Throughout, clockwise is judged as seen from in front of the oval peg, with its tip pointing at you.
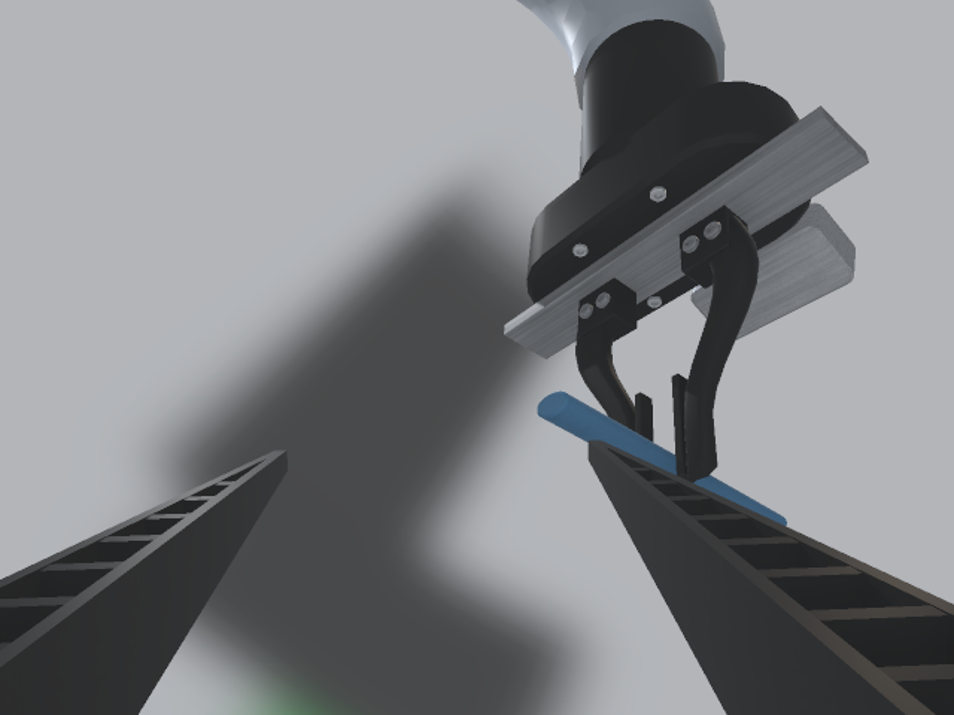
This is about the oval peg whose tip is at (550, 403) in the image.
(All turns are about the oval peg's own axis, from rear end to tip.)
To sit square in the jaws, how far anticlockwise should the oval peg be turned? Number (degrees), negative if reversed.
13

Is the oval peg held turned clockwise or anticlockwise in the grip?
clockwise
